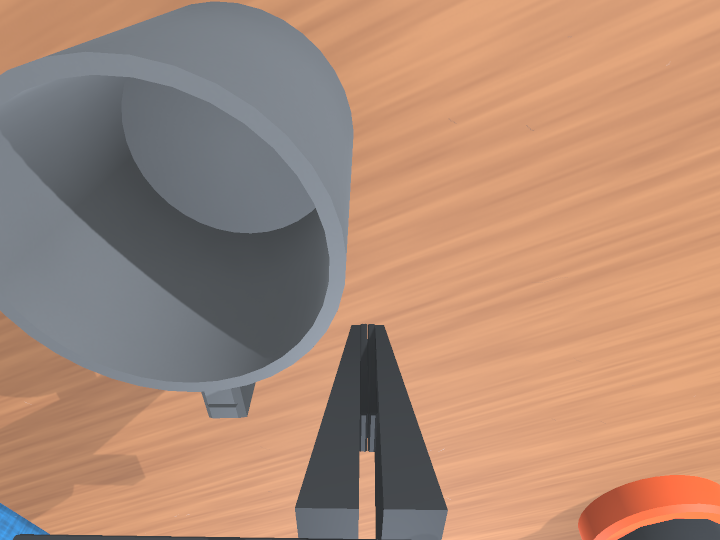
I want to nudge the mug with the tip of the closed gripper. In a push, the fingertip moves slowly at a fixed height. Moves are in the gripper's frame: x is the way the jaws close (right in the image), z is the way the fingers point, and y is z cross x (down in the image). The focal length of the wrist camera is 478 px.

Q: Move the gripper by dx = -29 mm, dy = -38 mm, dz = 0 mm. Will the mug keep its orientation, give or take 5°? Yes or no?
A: No

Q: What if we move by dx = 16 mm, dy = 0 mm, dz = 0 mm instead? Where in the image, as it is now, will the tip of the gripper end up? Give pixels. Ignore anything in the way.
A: (423, 342)

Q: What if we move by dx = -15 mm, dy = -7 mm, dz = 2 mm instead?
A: (315, 318)

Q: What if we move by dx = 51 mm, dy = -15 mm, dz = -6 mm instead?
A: (567, 319)

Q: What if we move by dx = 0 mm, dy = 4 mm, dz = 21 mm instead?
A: (366, 305)

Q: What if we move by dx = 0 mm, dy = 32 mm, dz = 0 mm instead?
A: (365, 415)

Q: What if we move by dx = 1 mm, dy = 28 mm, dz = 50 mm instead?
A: (368, 308)

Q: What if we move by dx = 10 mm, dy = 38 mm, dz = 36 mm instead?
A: (391, 349)
